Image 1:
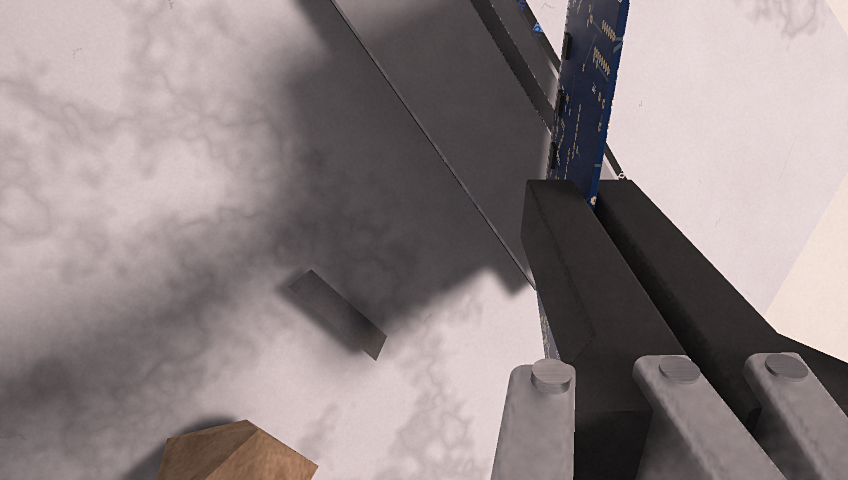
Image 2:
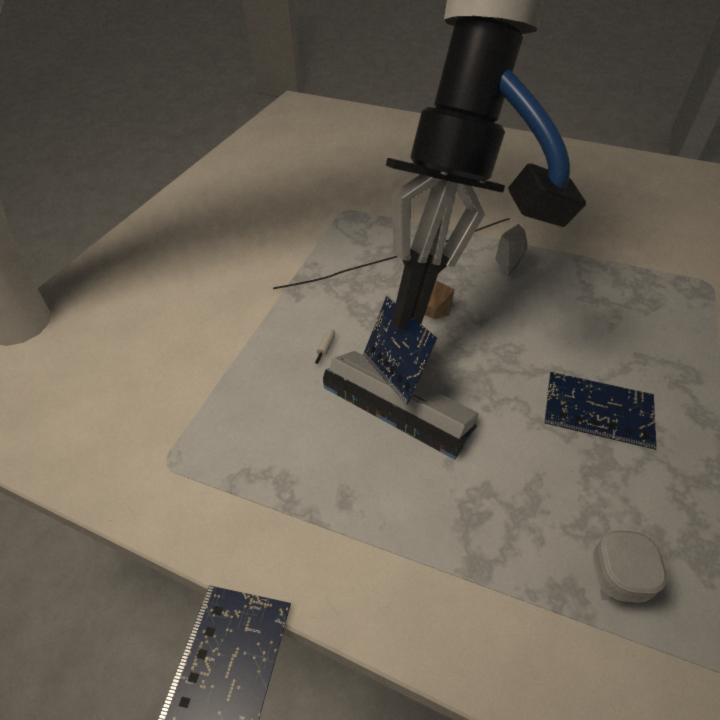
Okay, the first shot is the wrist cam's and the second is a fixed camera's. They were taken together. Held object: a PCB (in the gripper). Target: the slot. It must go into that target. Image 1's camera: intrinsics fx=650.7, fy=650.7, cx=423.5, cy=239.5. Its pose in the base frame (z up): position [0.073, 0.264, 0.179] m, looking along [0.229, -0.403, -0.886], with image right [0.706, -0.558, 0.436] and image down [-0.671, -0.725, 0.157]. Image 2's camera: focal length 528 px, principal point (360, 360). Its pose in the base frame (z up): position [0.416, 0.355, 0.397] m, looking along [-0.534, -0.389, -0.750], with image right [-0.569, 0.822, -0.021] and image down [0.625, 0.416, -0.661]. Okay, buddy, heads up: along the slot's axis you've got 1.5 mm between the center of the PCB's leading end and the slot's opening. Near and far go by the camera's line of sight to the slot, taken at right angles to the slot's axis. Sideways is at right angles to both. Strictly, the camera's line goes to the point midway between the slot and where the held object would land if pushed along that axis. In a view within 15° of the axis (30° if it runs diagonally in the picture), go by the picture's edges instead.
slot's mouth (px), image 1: (549, 117)
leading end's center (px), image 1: (554, 126)
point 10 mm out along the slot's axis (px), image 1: (556, 129)
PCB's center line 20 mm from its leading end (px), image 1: (562, 153)
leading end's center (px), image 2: (383, 377)
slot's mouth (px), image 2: (385, 380)
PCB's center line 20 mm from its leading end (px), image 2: (391, 358)
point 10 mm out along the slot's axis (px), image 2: (388, 370)
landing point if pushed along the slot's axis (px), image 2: (382, 379)
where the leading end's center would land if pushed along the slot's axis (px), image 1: (553, 125)
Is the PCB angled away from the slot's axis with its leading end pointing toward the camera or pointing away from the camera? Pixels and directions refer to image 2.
toward
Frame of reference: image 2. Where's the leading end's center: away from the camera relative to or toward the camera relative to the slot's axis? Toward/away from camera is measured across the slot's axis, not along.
away
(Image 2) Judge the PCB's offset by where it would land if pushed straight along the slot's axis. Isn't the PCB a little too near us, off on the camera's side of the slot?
No
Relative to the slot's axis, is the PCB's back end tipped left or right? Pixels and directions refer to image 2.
right
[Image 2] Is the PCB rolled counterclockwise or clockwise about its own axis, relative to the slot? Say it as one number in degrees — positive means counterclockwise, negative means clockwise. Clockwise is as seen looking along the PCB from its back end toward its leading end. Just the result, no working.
-36
